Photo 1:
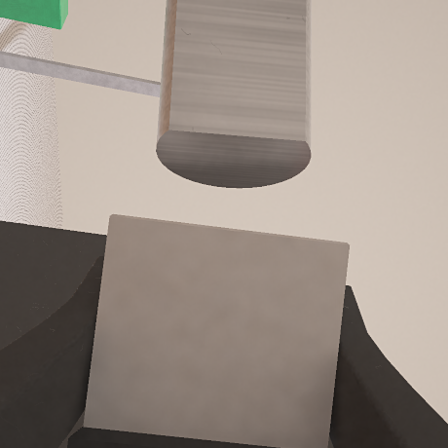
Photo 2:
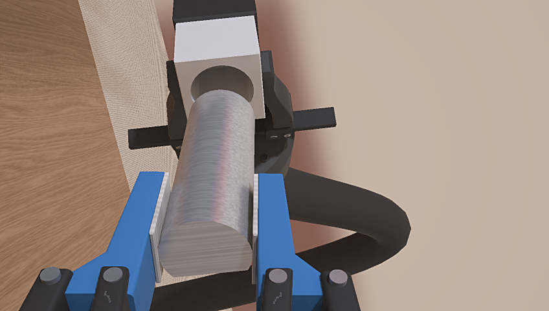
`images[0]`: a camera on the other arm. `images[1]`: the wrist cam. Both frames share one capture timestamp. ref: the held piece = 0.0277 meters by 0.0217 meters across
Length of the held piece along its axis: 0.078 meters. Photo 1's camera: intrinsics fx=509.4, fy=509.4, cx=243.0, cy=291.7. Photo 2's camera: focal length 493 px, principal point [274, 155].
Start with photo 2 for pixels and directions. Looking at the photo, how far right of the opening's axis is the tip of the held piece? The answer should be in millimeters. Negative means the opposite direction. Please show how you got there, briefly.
Tip at [222, 118], opening at [222, 92]
Gap along the axis ≈ 15.1 mm
Pushed straight in, it lands at [220, 97]
Its miss has a component of 1.9 px left
Scale that way ≈ 2.27 px/mm
Offset = 1.9 / 2.27 = 0.8 mm
Final answer: -0.8
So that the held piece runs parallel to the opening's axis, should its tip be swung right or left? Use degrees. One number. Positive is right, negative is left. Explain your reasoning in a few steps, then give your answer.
Tip at [222, 118]
50 mm back along its center line: [212, 194]
If it were straight, that would be at [227, 210]
The difference has a component of 13.1 px left
At about 2.9 px/mm, that's 13.1 / 2.9 = 4.5 mm
Its back end leans asin(4.5 / 50) = 5° that way, so its tip points right
Final answer: -5
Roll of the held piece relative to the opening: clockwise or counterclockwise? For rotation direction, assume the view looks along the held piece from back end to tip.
counterclockwise
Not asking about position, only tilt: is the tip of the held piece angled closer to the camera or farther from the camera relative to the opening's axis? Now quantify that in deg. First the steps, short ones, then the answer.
Tip at [222, 118]
50 mm back along its center line: [212, 194]
If it were straight, that would be at [227, 210]
The difference has a component of 15.3 px closer to the camera
At about 1.87 px/mm, that's 15.3 / 1.87 = 8.2 mm
Its back end leans asin(8.2 / 50) = 9° that way, so its tip points farther from the camera
Final answer: farther, 9 degrees
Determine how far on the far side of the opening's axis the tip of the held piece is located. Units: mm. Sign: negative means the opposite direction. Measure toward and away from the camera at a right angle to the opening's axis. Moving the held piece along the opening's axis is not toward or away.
+2.7
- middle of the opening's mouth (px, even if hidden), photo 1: [229, 243]
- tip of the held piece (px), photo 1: [233, 157]
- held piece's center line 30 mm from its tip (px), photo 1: [238, 12]
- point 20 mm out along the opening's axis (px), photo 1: [241, 136]
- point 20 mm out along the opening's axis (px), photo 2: [224, 121]
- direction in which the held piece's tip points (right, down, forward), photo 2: [-0.02, -0.57, 0.82]
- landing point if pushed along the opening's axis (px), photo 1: [223, 240]
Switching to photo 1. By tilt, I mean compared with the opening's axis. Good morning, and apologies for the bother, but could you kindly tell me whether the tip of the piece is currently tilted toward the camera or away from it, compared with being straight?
Toward
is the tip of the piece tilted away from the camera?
no
